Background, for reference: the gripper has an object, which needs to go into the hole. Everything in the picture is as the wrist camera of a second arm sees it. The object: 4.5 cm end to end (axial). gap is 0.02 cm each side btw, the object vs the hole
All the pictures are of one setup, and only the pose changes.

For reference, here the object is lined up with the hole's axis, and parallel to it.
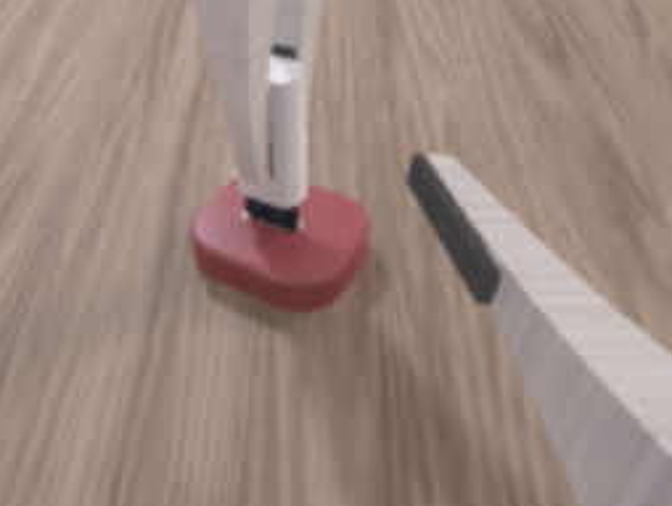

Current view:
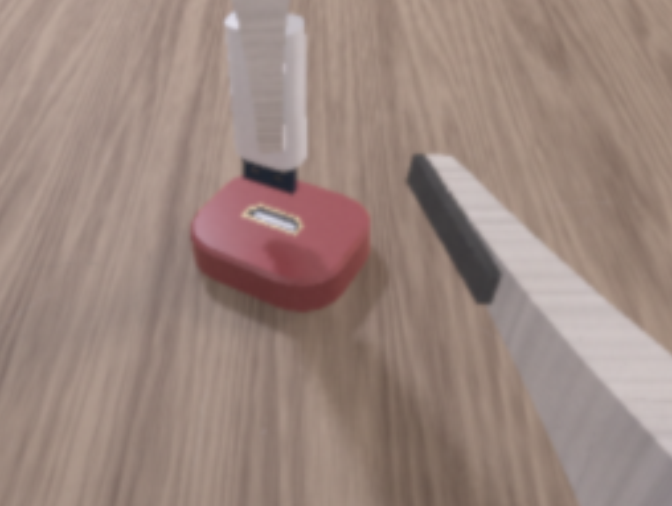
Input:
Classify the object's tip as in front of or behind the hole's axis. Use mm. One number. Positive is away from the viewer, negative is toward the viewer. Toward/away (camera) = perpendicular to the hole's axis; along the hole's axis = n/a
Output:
0.2

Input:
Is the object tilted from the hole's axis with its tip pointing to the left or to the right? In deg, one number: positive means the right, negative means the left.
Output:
-0.3

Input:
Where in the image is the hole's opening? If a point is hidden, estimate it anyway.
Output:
(273, 218)

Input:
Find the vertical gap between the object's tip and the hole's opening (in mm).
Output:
11.6 mm

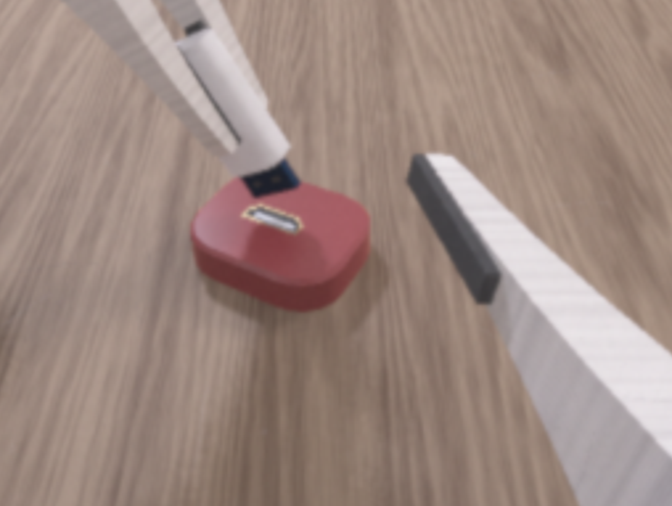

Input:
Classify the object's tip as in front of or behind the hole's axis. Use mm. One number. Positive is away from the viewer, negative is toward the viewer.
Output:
2.5

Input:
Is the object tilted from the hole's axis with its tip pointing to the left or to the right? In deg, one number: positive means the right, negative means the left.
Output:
28.3

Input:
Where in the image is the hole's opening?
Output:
(273, 218)

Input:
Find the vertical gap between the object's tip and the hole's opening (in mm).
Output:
7.4 mm

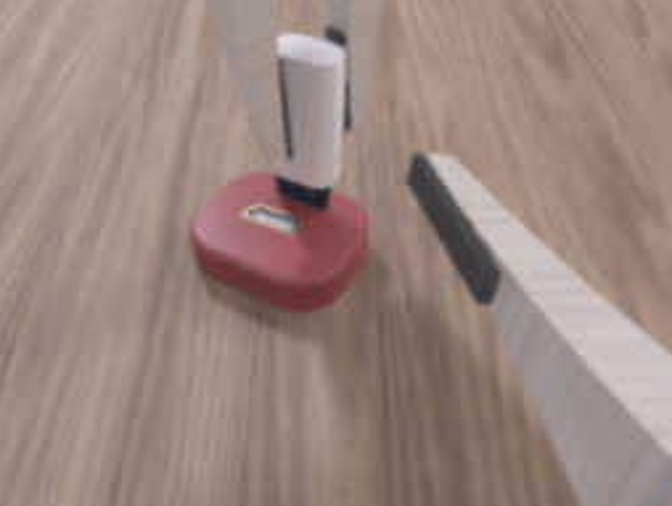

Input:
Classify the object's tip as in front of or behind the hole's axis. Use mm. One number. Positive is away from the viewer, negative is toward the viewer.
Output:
7.0

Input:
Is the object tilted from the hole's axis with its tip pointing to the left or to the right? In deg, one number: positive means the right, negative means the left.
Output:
-1.8

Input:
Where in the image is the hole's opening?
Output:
(273, 218)

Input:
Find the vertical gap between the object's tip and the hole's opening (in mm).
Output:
0.7 mm

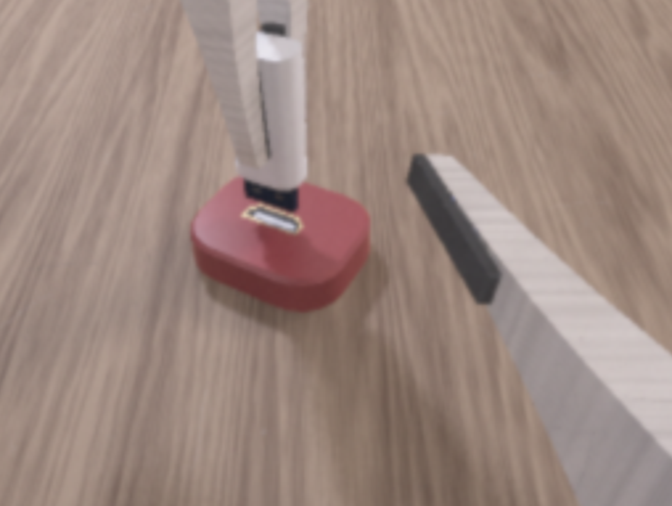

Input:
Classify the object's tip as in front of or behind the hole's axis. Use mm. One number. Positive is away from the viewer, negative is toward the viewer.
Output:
0.1

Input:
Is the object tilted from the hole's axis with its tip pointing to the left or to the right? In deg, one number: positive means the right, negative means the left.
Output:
0.7

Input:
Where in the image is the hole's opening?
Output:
(273, 218)

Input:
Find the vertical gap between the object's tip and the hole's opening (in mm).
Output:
5.5 mm

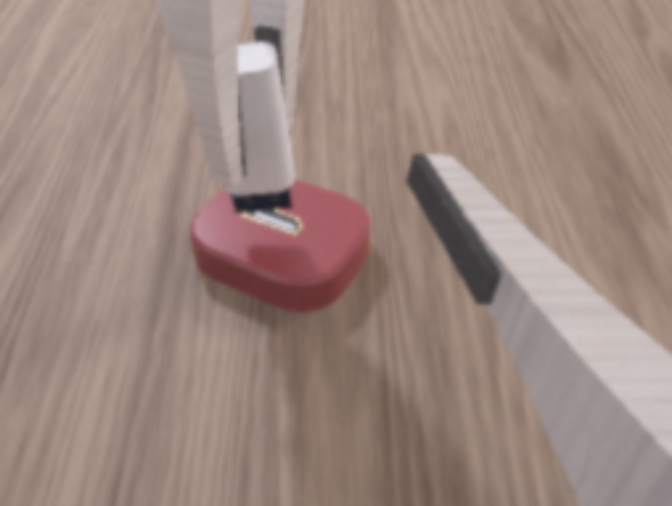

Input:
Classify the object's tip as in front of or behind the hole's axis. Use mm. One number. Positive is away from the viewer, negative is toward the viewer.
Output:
-3.9

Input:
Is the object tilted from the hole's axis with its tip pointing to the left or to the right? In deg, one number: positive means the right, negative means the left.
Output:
5.1

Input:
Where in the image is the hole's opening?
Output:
(273, 218)

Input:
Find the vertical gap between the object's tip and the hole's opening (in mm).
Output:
7.7 mm

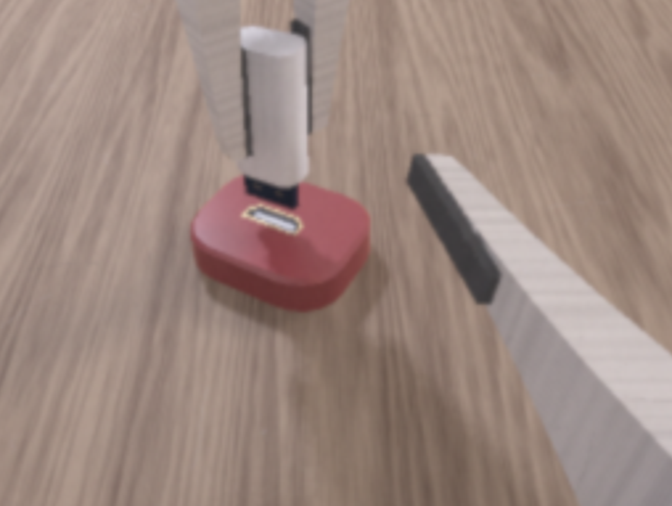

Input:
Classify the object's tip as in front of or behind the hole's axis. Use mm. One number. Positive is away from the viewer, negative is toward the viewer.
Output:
-0.1

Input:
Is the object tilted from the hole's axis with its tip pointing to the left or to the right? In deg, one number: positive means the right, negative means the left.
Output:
0.0

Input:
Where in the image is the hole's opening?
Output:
(273, 218)

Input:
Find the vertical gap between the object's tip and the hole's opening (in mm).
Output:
6.8 mm

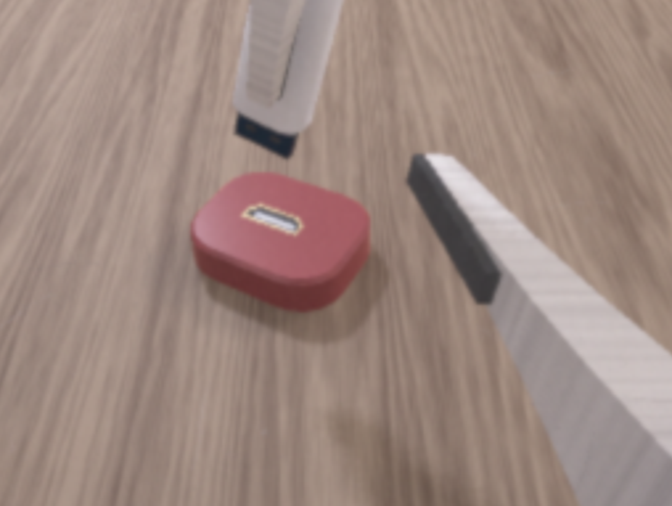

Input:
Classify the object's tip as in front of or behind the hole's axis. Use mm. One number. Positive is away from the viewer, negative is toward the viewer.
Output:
-8.9

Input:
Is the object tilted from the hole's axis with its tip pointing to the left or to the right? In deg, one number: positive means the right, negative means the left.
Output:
-11.3

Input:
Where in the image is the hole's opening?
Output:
(273, 218)

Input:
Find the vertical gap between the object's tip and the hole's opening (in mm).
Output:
30.6 mm
